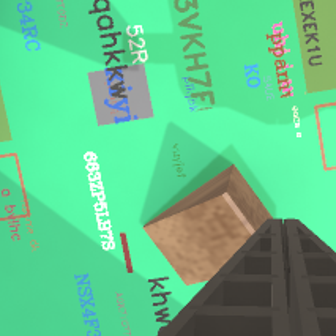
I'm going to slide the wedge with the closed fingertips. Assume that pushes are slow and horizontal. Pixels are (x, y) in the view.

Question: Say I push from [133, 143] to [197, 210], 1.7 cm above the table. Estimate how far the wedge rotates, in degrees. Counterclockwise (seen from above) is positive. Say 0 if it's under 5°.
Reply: 0
